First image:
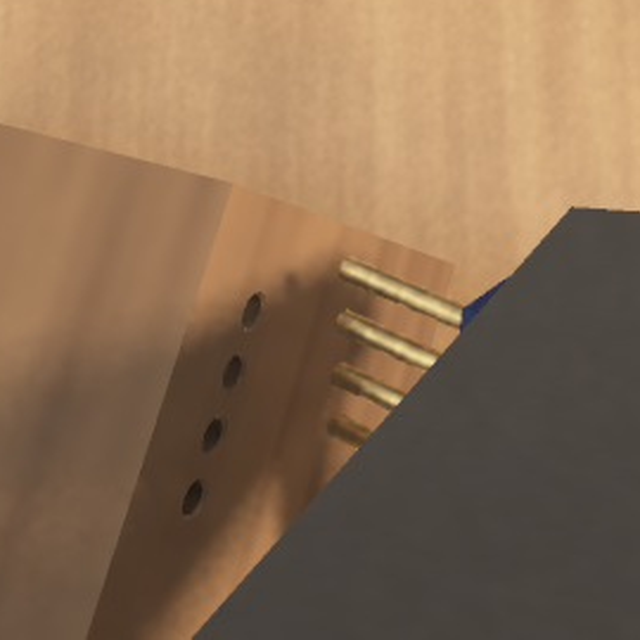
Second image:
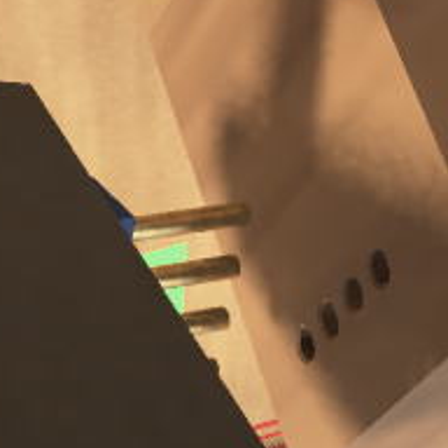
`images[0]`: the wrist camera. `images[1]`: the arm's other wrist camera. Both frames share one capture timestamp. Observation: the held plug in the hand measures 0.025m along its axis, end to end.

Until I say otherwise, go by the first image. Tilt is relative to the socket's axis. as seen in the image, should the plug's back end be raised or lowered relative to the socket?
it should be raised.
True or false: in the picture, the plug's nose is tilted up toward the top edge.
True
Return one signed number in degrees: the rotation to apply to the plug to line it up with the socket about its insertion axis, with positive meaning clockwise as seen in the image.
33
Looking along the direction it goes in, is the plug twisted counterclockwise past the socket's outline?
Yes.
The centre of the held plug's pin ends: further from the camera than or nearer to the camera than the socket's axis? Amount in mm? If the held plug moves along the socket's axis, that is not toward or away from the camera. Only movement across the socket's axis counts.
further, 3.3 mm
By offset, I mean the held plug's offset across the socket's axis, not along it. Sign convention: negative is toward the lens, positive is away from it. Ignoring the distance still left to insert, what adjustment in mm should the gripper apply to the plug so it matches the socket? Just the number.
-3.3
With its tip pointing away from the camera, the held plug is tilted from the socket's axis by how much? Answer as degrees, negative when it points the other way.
+3
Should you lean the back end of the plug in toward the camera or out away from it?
away
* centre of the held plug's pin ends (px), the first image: [340, 347]
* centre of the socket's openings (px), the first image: [225, 404]
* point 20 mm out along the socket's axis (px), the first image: [550, 503]
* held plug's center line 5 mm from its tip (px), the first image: [411, 379]
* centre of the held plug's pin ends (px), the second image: [228, 292]
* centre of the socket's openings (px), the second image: [339, 308]
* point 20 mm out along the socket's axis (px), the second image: [9, 358]
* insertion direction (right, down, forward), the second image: [0.94, -0.05, 0.34]
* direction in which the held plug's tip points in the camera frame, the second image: [0.88, -0.02, 0.47]
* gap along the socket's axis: 4.0 mm
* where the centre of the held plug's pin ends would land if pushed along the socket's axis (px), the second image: [288, 283]
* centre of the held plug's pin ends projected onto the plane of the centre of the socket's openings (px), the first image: [280, 330]
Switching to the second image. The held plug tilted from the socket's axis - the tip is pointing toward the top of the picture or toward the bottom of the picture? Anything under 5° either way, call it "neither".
neither
